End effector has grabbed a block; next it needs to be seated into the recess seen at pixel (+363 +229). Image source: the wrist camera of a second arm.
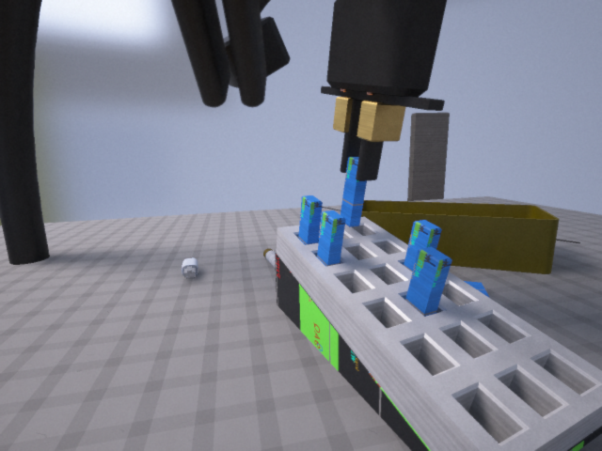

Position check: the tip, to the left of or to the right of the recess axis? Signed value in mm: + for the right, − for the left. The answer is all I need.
-13.1
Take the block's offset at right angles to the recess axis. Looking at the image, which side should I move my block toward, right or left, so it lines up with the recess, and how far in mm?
Right, 13.1 mm
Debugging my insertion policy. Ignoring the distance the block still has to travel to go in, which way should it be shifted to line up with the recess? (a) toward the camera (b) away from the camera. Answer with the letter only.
b
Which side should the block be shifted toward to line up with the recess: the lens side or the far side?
the far side
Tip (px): (349, 223)
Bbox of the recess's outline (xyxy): [350, 223, 377, 235]
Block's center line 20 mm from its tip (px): (352, 201)
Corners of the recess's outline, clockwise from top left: (350, 225), (363, 223), (377, 232), (363, 235)
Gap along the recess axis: 6.8 mm
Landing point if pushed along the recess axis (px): (348, 230)
